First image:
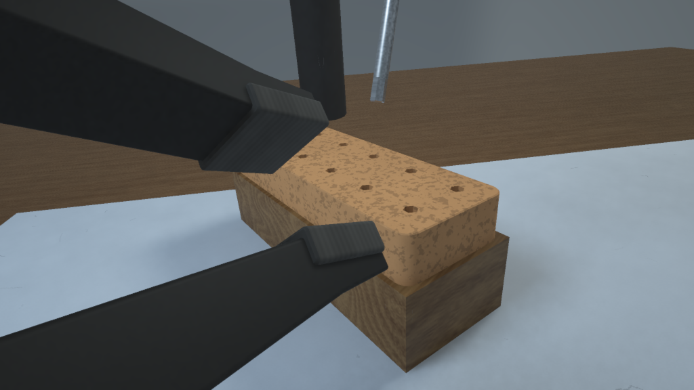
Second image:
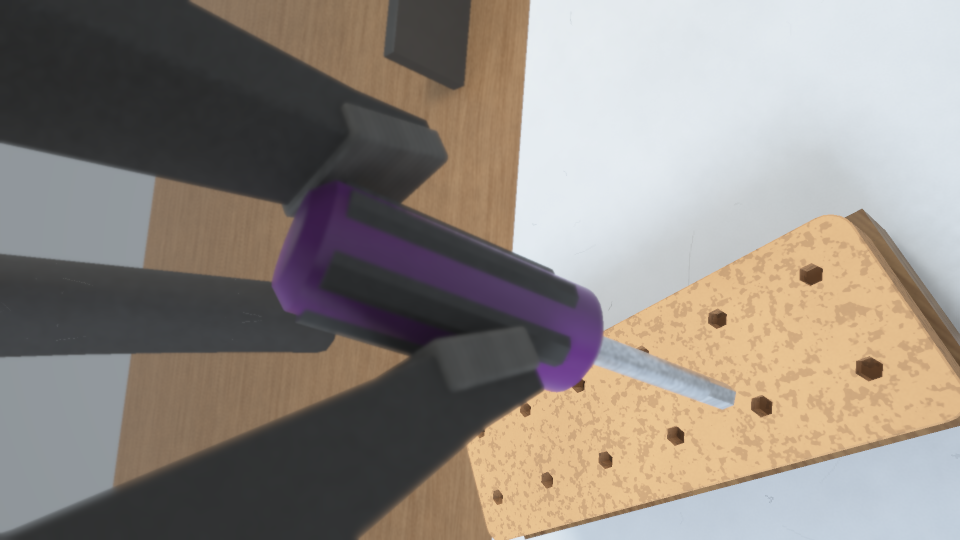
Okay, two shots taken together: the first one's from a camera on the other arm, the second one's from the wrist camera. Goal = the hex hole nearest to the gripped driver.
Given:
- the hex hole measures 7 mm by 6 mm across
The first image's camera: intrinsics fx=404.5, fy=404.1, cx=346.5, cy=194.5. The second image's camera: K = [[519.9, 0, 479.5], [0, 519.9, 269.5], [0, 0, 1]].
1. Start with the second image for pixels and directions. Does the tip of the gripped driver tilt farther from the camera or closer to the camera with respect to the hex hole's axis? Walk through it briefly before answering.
Tip at (725, 397)
50 mm back along its center line: (572, 340)
If it were straight, that would be at (617, 410)
The difference has a component of 39.5 px farther from the camera
At about 4.36 px/mm, that's 39.5 / 4.36 = 9.1 mm
Its rear end leans asin(9.1 / 50) = 10° that way, so its tip points closer to the camera
Answer: closer

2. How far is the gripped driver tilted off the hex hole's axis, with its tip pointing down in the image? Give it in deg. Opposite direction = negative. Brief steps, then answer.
Tip at (725, 397)
50 mm back along its center line: (572, 340)
If it were straight, that would be at (617, 410)
The difference has a component of 79.4 px up in the image
At about 5.27 px/mm, that's 79.4 / 5.27 = 15.1 mm
Its rear end leans asin(15.1 / 50) = 18° that way, so its tip points down in the image
Answer: +18

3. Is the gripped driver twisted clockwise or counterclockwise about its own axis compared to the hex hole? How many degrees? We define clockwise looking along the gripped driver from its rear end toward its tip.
0°

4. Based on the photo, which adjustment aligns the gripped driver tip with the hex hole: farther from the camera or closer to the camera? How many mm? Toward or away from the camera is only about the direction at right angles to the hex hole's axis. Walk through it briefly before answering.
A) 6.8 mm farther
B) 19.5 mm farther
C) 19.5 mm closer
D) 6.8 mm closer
The second image: tip at (725, 397), hex hole at (761, 406)
The first image: tip at (377, 102), hex hole at (366, 187)
Let g be the gap along the axis, d the offset away from the second image's camera, and s the offset downward in the second image
s ≈ -3.7 mm
In the second image it looks 7.0 mm out along the axis: 0.32 g + 0.95 d + 0.03 s = 7.0
In the first image it looks 36.7 mm out along the axis: 0.91 g + 0.38 d - 0.19 s = 36.7
Solving: g = 42.4 mm, d = -6.8 mm
Answer: A
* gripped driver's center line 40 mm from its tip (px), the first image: (391, 5)
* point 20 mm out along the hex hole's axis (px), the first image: (364, 148)
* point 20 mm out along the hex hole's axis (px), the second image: (737, 410)
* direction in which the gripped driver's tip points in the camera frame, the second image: [0.84, 0.34, 0.43]
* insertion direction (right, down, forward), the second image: [0.72, 0.12, 0.69]
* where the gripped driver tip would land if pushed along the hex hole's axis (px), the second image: (780, 390)
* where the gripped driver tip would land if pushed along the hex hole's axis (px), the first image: (379, 190)

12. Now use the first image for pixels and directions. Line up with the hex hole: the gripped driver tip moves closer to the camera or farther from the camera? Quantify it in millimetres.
farther, 4.2 mm

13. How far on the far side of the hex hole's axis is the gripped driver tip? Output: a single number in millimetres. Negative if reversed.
-4.2
